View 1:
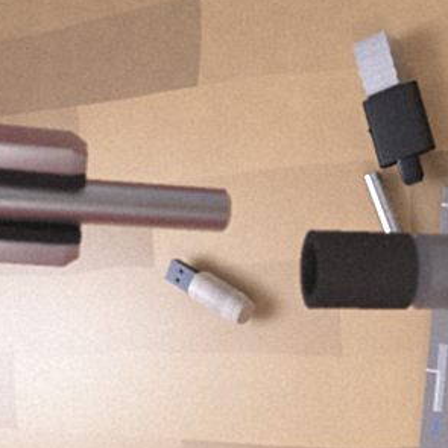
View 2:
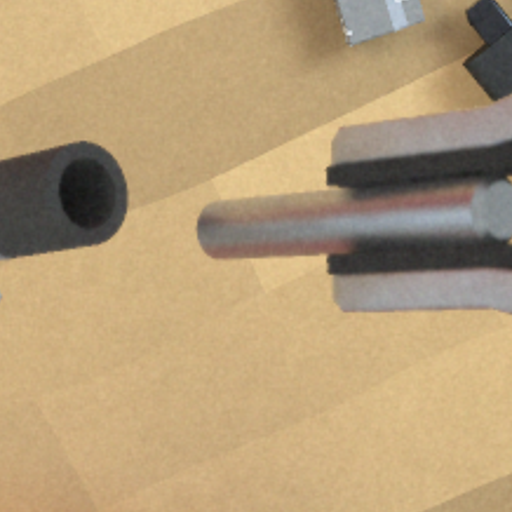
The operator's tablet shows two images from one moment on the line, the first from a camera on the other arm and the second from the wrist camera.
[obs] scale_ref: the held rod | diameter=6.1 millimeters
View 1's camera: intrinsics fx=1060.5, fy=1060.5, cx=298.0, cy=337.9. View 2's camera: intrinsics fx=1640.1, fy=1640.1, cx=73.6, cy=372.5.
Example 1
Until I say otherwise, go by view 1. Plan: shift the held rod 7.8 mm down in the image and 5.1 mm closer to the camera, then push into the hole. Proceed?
Not yet. Tilt the held rod's back end 5 degrees farther from the camera, pivoting on its tip. Then make that move, and slide it straight in.
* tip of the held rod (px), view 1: (227, 210)
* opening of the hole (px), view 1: (310, 269)
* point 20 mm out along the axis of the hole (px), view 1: (165, 266)
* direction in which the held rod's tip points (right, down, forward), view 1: [0.94, 0.02, 0.34]
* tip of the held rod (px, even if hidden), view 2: (216, 230)
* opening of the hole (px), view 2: (87, 193)
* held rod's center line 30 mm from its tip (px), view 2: (432, 215)
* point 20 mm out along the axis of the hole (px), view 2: (216, 167)
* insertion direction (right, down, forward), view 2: [-0.61, 0.04, 0.80]
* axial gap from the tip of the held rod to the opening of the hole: 10.8 mm
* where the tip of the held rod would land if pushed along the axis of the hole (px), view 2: (148, 240)
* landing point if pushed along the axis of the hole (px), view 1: (301, 213)
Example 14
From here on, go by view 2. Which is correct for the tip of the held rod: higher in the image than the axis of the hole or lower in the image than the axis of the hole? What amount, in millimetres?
lower, 6.1 mm
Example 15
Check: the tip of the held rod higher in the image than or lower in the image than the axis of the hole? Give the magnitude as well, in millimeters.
lower, 6.1 mm
